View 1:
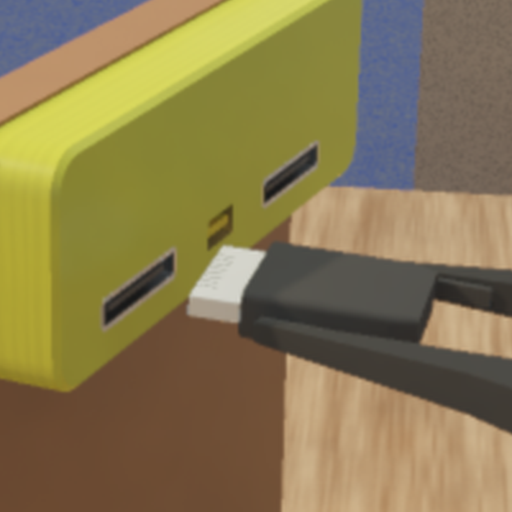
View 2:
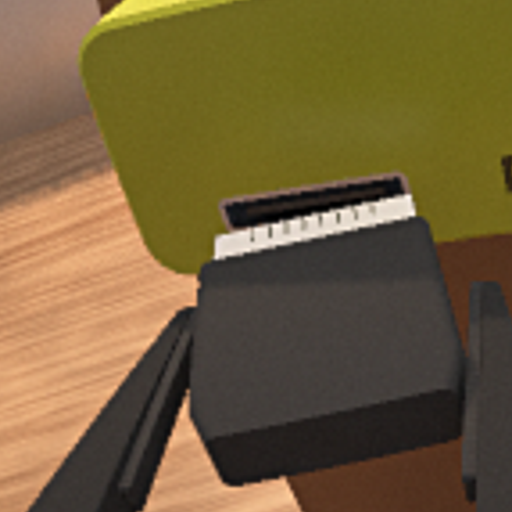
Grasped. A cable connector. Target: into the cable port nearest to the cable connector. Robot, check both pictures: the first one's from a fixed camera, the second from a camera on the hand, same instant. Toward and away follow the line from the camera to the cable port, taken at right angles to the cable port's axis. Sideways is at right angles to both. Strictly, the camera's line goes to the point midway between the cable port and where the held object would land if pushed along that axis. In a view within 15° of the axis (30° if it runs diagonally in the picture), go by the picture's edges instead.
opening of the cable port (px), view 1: [139, 288]
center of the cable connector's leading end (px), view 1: [205, 279]
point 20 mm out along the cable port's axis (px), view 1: [227, 305]
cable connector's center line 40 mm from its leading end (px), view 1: [395, 309]
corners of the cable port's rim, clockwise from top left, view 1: [103, 303], [174, 250], [173, 273], [103, 327]
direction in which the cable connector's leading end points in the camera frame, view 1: [-0.98, -0.16, 0.09]
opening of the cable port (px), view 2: [313, 203]
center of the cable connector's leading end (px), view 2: [315, 226]
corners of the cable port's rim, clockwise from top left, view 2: [223, 204], [400, 176], [407, 203], [232, 229]
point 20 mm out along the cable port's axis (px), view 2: [290, 269]
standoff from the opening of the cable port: 13 mm
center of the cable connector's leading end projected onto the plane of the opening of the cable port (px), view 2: [329, 185]
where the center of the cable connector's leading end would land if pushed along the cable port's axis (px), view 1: [148, 268]

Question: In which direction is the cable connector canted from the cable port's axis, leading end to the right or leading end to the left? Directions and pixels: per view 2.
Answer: left

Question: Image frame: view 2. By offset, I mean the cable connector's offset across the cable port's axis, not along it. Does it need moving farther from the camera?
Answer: Yes.

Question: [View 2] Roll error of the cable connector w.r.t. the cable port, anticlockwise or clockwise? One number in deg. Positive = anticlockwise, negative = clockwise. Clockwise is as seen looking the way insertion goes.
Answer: -3

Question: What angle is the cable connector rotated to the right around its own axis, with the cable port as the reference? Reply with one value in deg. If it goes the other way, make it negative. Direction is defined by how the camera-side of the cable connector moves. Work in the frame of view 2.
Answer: 3

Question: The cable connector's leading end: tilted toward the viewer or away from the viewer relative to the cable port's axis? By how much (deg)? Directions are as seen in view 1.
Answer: toward, 12 degrees

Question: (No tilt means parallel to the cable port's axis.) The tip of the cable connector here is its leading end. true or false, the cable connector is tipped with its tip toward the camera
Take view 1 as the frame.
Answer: true
